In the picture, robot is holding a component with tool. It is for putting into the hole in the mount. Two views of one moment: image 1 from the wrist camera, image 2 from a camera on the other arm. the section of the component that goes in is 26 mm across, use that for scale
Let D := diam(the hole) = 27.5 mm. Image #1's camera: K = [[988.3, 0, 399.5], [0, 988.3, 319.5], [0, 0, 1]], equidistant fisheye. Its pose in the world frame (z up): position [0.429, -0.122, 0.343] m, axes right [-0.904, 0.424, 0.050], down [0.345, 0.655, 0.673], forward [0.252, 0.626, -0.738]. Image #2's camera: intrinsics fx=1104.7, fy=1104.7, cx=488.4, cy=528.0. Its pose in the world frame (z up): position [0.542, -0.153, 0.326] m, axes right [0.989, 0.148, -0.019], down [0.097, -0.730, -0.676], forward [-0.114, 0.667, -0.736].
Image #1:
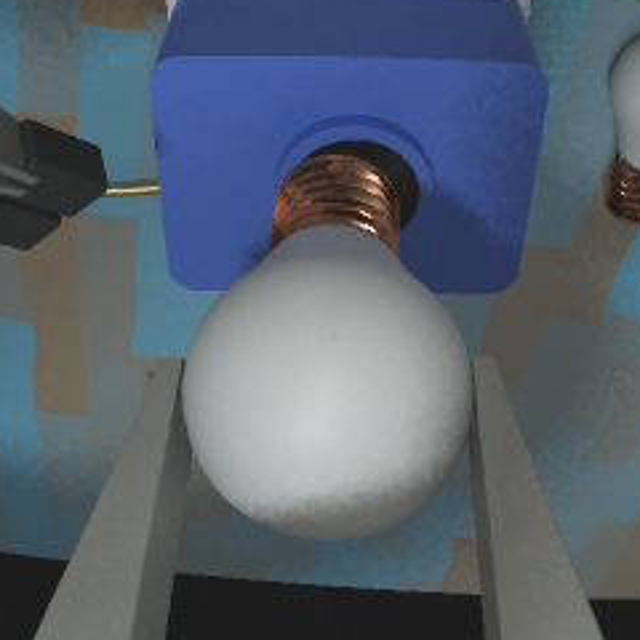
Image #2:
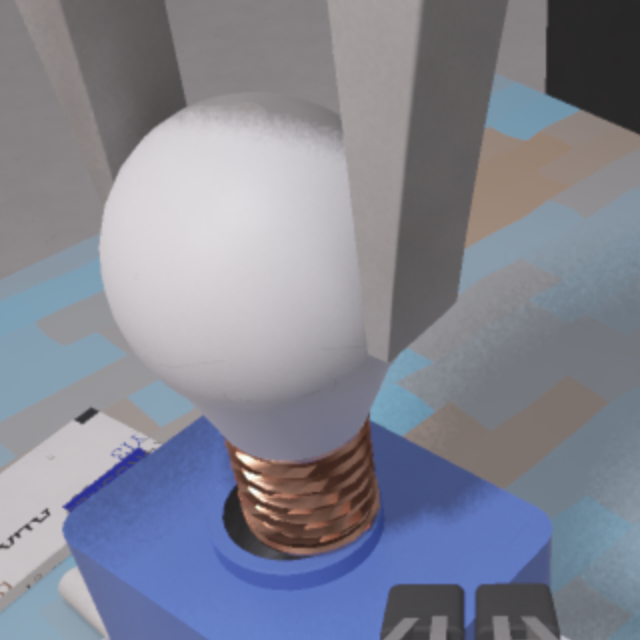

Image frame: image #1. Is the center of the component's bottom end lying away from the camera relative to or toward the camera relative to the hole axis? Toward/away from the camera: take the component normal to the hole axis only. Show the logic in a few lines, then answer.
Image #1: leading end at x=337, y=201, hole at x=353, y=195
Image #2: leading end at x=312, y=508, hole at x=294, y=506
Let g be the gap along the axis, d the offset away from image #1's camera, and s the offset to the right in image #1
s ≈ -3.5 mm
In image #1 it looks 1.3 mm out along the axis: 0.57 g + 0.82 d + 0.01 s = 1.3
In image #2 it looks 3.2 mm across the axis (right is positive): 0.77 d - 0.64 s = 3.2
Solving: g = 0.5 mm, d = 1.2 mm
=> away
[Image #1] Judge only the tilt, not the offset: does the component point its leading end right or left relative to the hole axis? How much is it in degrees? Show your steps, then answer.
Leading end at x=337, y=201
50 mm back along its center line: x=328, y=370
If it were straight, that would be at x=337, y=373
The difference has a component of 9.1 px left
At about 5.88 px/mm, that's 9.1 / 5.88 = 1.5 mm
Its tail end leans asin(1.5 / 50) = 2° that way, so its leading end points right
=> right, 2°
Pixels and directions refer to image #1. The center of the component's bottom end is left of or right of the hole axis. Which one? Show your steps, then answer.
Leading end at x=337, y=201, hole at x=353, y=195
Gap along the axis ≈ 0.5 mm
Pushed straight in, it lands at x=337, y=200
Its miss has a component of 16.7 px left
Scale that way ≈ 4.79 px/mm
Offset = 16.7 / 4.79 = 3.5 mm
=> left
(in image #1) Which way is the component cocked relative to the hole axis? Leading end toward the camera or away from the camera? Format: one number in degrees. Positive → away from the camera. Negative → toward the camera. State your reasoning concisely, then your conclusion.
Leading end at x=337, y=201
50 mm back along its center line: x=328, y=370
If it were straight, that would be at x=337, y=373
The difference has a component of 2.8 px toward the camera
At about 4.14 px/mm, that's 2.8 / 4.14 = 0.7 mm
Its tail end leans asin(0.7 / 50) = 1° that way, so its leading end points away from the camera
=> 1
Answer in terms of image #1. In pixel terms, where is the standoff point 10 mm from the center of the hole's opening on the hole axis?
x=354, y=223
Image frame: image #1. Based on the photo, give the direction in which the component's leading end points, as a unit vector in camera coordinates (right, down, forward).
[-0.02, -0.66, 0.75]
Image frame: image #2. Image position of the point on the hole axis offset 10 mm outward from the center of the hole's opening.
x=286, y=469
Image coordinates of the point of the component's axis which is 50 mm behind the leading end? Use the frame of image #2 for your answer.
x=273, y=293
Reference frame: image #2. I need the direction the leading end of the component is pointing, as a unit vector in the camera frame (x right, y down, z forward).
[0.00, 0.65, 0.76]
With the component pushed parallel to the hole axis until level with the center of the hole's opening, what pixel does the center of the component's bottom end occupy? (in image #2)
x=312, y=510
